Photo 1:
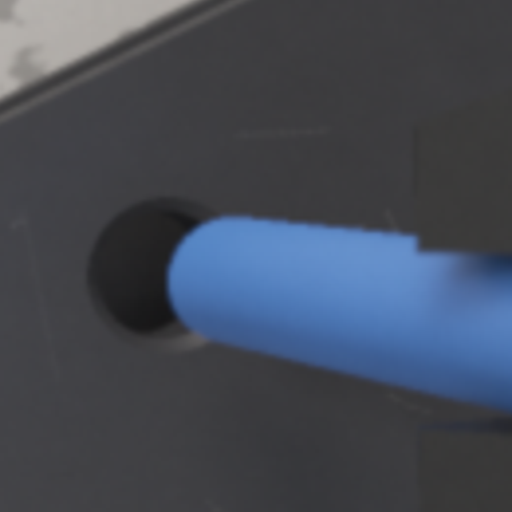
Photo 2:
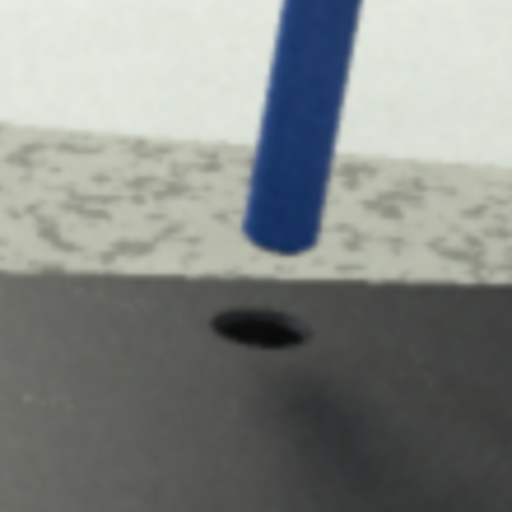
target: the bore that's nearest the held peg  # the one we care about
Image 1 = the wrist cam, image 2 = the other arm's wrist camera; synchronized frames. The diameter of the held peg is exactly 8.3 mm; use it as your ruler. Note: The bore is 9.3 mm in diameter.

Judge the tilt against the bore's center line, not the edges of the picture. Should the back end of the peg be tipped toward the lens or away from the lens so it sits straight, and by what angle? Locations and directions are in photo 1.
Toward the lens, 5.3°
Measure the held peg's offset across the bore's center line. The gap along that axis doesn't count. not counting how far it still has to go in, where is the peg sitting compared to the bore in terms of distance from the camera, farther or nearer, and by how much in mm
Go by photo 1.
farther, 1 mm
